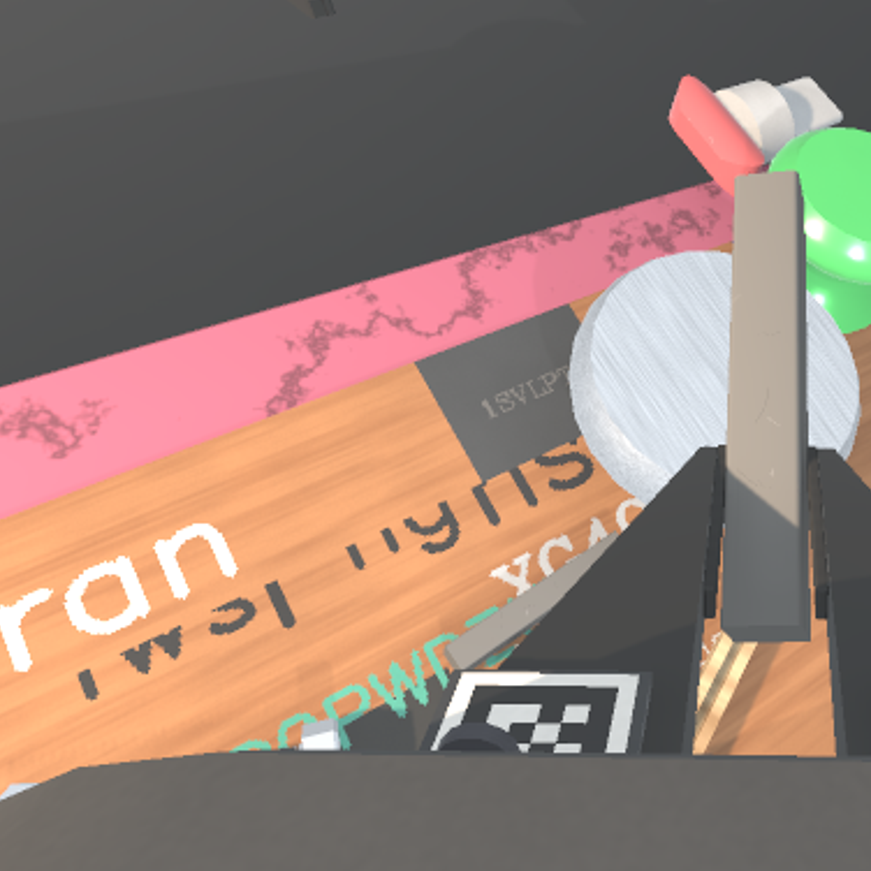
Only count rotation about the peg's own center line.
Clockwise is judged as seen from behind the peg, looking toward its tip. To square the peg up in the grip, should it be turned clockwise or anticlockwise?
Clockwise

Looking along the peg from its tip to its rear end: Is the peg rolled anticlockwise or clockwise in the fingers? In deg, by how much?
Clockwise, 9°

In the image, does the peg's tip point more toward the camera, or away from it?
Away
